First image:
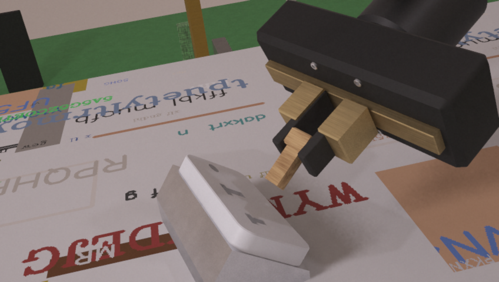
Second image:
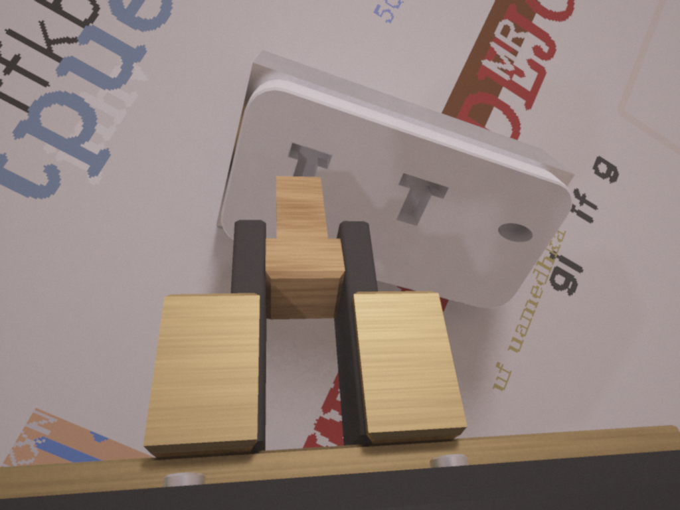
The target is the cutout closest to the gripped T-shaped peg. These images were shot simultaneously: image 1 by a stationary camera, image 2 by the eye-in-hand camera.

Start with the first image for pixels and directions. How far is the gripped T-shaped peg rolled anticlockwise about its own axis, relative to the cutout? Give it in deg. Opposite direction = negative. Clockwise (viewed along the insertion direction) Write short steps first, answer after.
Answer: Across its tip, its midline runs from (269, 181) to (282, 189)
Matched to the cutout, that would run from (270, 182) to (280, 188)
So it's rolled about 14° anticlockwise
Answer: 14
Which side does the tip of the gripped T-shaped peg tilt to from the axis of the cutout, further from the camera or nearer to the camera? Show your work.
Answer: If it were straight, the gripped T-shaped peg would be seen about 77° from end-on
It's seen about 92° from end-on
Its rear end leans 92 - 77 = 15° further from the camera, so its tip points nearer to the camera
Answer: nearer
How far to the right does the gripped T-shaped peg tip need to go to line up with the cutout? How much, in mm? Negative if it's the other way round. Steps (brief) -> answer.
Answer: Tip at (275, 185), cutout at (256, 220)
Gap along the axis ≈ 24.5 mm
Pushed straight in, it lands at (255, 221)
Its miss has a component of 0.2 px to the left
Scale that way ≈ 1.72 px/mm
Offset = 0.2 / 1.72 = 0.1 mm
Answer: 0.1
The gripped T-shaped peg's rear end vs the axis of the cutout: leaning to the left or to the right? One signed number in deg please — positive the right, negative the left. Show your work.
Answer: Tip at (275, 185)
30 mm back along its center line: (304, 142)
If it were straight, that would be at (300, 139)
The difference has a component of 4.8 px to the right
At about 1.75 px/mm, that's 4.8 / 1.75 = 2.7 mm
Its rear end leans asin(2.7 / 30) = 5° that way, so its tip points to the left
Answer: 5
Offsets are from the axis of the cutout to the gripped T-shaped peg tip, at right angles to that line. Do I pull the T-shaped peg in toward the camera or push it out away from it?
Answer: Push it out away from the camera, 2.8 mm.
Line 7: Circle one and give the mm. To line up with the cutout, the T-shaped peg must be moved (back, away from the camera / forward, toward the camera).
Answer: Back, away from the camera, 2.8 mm
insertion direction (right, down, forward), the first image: [-0.46, 0.87, 0.17]
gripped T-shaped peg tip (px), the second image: (297, 194)
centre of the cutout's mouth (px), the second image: (306, 168)
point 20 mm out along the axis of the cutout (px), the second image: (304, 195)
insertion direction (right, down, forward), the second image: [-0.04, -0.52, 0.85]
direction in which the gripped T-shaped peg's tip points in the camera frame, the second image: [-0.10, -0.72, 0.69]
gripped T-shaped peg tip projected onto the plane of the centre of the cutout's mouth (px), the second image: (301, 160)
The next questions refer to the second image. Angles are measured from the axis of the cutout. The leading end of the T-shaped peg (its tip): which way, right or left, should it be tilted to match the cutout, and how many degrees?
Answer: Right, 6°
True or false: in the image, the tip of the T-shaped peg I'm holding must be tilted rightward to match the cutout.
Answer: True
